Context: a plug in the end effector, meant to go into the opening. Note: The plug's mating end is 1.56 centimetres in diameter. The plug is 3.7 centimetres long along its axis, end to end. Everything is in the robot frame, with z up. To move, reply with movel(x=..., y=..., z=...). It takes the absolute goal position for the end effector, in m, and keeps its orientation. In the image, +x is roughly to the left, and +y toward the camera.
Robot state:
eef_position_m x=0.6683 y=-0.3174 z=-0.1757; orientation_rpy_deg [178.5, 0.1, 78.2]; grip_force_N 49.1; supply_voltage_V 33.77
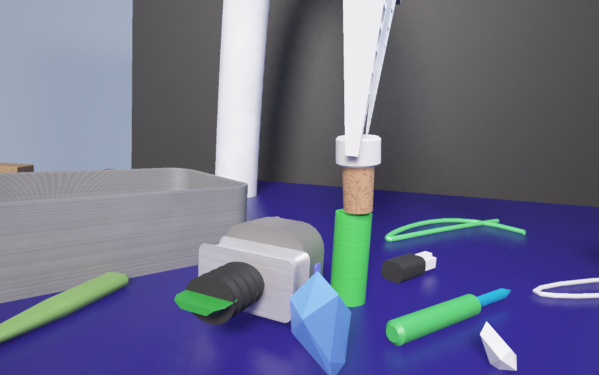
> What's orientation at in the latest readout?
[178.5, 0.1, 78.2]
